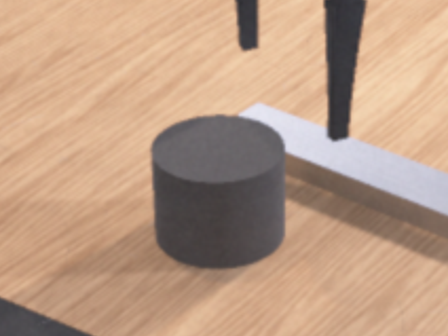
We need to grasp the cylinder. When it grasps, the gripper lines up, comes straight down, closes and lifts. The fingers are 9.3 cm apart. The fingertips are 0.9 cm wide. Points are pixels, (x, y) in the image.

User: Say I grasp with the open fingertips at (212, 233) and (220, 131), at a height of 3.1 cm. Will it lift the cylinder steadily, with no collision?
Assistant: Yes.
